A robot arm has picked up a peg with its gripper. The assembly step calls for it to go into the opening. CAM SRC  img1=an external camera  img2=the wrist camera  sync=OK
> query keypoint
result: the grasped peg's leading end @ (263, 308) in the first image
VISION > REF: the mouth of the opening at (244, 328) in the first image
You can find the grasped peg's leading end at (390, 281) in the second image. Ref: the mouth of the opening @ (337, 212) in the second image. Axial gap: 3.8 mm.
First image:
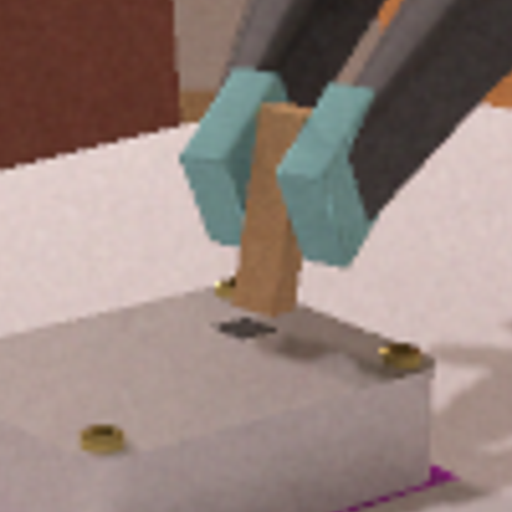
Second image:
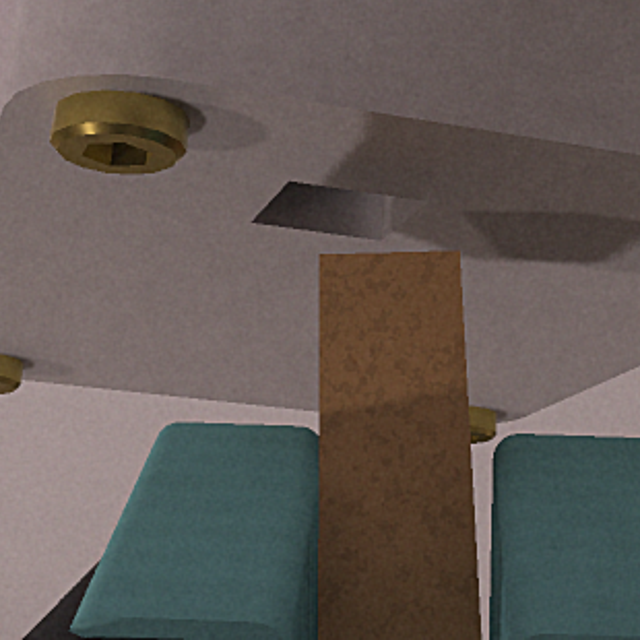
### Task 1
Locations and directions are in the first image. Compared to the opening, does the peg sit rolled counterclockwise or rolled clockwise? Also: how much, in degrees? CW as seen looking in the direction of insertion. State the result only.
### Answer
Counterclockwise, 20.2 degrees
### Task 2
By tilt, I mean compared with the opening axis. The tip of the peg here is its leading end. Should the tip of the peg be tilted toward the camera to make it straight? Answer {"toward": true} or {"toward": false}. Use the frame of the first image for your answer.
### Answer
{"toward": false}
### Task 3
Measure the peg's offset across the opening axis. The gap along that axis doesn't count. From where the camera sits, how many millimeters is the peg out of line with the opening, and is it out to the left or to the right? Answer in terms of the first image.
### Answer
3 mm, to the right
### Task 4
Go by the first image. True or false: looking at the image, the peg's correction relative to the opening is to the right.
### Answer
False
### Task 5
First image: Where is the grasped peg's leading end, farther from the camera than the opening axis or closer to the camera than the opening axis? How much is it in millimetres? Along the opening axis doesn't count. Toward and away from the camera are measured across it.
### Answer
Closer, 1 mm
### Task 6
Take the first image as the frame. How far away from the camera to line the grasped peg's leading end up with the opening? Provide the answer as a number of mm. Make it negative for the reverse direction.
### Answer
1
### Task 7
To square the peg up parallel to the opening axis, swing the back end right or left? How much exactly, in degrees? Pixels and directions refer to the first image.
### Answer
Left, 6.9 degrees
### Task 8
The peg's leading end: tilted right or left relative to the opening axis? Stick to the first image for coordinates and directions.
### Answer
Left
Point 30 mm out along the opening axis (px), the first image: (248, 143)
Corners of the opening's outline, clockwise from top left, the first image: (209, 326), (247, 317), (279, 330), (241, 340)
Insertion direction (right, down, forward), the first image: [-0.03, 0.95, 0.32]
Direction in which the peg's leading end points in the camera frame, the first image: [-0.15, 0.96, 0.23]
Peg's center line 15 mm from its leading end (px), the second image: (398, 578)
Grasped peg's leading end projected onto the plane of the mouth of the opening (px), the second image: (392, 212)
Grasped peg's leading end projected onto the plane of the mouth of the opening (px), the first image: (262, 331)
